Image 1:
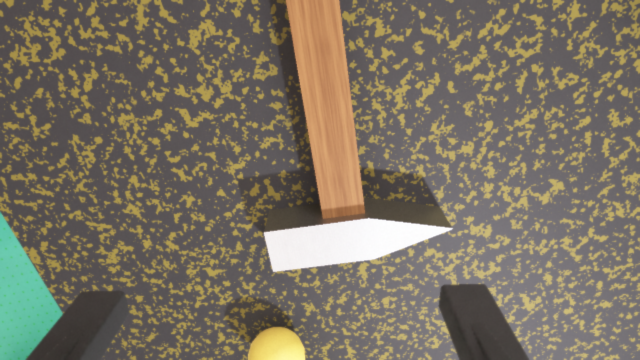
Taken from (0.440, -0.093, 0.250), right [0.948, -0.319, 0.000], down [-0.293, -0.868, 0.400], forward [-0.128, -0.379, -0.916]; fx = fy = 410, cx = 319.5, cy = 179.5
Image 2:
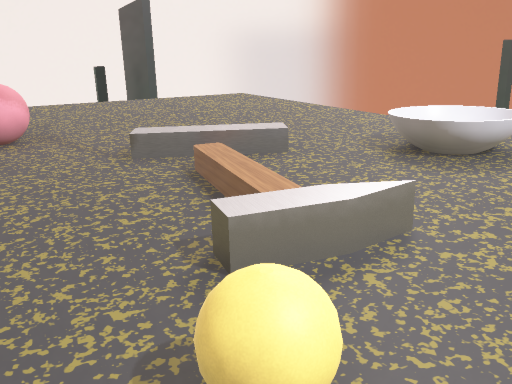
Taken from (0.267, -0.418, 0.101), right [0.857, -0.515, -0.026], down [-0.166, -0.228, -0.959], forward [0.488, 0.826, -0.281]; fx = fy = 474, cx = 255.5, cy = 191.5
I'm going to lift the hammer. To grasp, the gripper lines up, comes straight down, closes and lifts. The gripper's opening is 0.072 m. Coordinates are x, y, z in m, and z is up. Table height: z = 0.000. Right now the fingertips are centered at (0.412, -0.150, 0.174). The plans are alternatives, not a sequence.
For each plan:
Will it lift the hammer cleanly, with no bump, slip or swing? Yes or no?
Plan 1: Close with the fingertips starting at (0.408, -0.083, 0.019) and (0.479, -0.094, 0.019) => No
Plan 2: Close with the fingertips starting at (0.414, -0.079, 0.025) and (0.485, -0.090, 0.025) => No
